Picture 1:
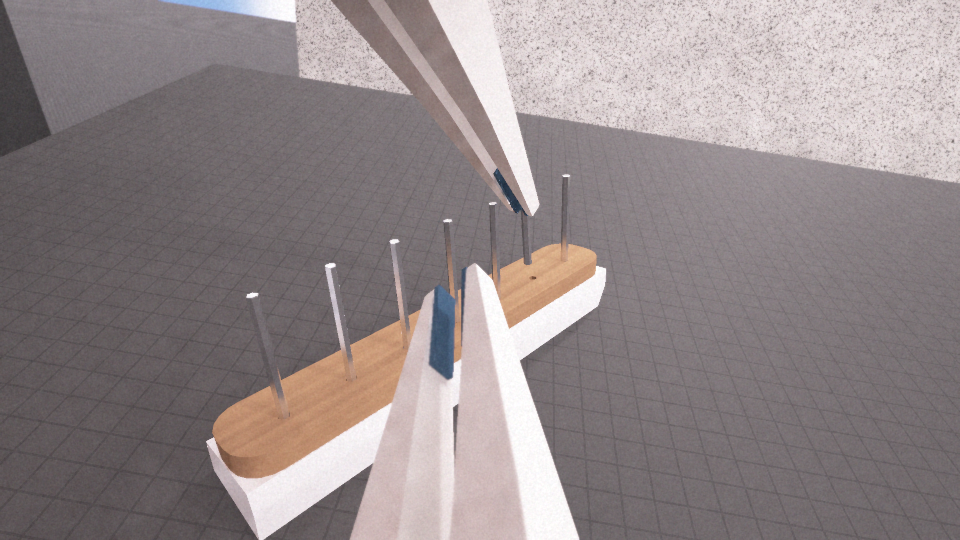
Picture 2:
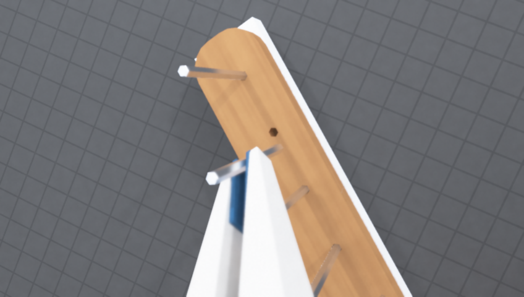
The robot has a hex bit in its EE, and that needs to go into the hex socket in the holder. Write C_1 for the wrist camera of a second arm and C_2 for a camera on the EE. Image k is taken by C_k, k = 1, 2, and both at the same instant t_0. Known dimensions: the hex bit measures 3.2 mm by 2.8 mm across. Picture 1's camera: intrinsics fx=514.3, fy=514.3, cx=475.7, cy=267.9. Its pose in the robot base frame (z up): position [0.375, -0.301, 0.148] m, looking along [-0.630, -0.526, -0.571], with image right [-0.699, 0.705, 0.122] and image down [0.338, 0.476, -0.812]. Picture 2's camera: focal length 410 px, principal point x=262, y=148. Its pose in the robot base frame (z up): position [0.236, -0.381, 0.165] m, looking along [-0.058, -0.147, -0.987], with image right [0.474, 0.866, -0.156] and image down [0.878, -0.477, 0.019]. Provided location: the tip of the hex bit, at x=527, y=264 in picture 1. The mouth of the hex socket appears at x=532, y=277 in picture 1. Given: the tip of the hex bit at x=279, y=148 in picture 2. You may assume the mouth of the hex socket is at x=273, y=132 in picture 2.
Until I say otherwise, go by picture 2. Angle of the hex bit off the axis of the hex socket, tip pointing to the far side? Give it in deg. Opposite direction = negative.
-3

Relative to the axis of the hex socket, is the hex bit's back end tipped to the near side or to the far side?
Far side

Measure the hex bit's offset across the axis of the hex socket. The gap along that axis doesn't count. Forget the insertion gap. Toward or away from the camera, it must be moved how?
Away from the camera

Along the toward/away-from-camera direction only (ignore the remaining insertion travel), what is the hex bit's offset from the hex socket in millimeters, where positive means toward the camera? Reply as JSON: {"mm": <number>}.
{"mm": 3.5}

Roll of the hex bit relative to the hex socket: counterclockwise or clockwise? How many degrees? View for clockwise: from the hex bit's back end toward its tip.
7 deg counterclockwise

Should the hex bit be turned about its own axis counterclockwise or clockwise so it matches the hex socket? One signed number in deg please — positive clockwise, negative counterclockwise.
+7

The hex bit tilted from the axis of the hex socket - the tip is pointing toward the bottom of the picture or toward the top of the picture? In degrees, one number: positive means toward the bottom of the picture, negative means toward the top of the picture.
-1
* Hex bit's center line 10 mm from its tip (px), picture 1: x=526, y=240
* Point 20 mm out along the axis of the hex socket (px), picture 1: x=532, y=233
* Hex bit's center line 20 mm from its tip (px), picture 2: x=252, y=160
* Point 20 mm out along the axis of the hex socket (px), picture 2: x=250, y=138
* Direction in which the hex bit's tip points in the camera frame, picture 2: [0.40, -0.16, 0.90]
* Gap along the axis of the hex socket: 9.3 mm
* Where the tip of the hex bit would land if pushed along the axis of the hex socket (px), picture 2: x=287, y=144
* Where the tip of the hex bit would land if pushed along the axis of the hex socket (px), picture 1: x=528, y=284

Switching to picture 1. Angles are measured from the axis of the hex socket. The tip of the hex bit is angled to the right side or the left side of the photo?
It is angled to the right side.

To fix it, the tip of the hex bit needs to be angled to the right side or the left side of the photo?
It needs to be angled to the left side.

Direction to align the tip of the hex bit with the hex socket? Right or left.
Right

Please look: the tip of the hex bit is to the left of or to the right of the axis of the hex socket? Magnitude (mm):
2.0 mm left

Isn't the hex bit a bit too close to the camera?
Yes

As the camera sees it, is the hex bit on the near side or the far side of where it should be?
the near side
